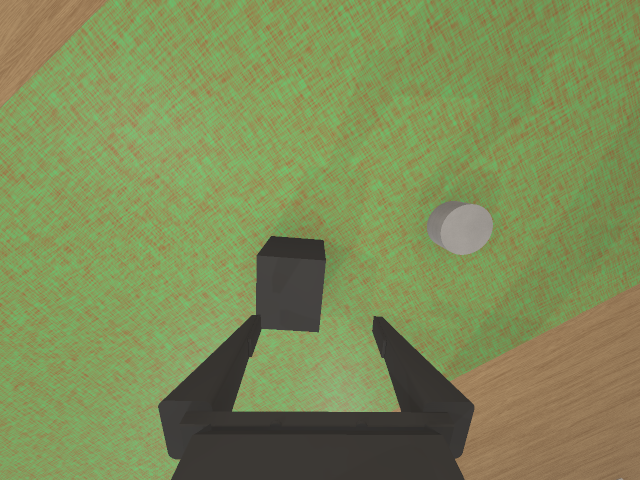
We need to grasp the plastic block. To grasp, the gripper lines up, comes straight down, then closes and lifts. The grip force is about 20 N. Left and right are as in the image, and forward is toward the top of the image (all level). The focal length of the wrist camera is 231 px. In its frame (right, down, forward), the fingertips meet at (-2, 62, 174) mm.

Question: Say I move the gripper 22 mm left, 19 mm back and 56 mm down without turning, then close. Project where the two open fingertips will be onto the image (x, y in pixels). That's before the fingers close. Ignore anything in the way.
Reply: (253, 304) and (336, 305)

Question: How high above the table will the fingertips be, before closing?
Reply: 22 mm

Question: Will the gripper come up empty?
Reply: No
